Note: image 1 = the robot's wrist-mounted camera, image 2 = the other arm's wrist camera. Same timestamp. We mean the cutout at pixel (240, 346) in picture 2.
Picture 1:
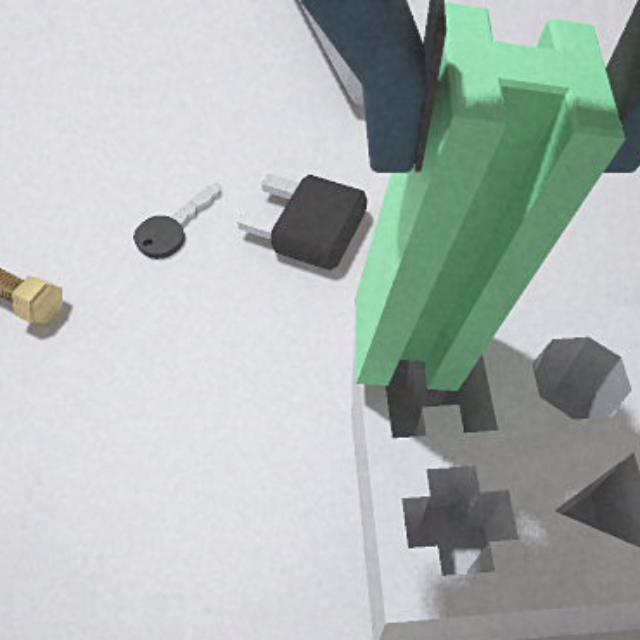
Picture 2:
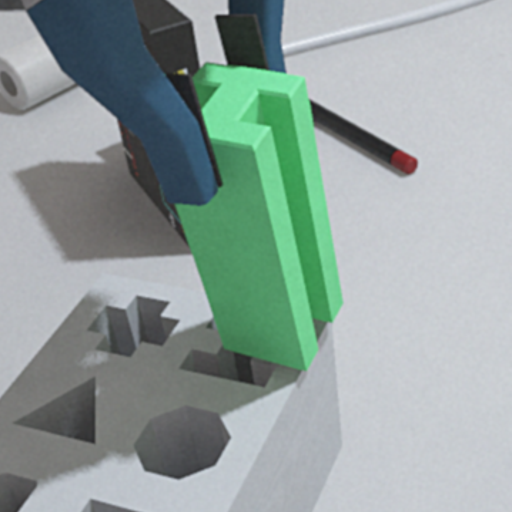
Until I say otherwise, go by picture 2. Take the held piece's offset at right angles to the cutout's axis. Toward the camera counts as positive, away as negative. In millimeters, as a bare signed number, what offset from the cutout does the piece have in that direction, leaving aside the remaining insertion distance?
-1.2
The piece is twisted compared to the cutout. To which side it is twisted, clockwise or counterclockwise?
Clockwise
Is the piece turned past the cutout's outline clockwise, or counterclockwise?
clockwise
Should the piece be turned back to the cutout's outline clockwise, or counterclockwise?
counterclockwise
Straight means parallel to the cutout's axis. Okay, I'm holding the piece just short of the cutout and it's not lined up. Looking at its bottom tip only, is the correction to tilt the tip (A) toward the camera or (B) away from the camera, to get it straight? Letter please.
A
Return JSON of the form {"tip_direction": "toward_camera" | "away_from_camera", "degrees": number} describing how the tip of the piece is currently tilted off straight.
{"tip_direction": "away_from_camera", "degrees": 8}
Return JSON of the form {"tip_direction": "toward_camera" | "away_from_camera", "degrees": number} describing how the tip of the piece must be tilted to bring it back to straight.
{"tip_direction": "toward_camera", "degrees": 8}
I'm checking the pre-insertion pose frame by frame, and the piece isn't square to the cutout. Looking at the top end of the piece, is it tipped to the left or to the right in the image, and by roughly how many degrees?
To the left, about 5°
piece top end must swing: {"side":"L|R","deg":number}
{"side":"R","deg":5}
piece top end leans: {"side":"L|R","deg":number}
{"side":"L","deg":5}
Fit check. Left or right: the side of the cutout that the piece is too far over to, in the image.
Right
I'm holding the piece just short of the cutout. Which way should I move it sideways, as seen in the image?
Left.
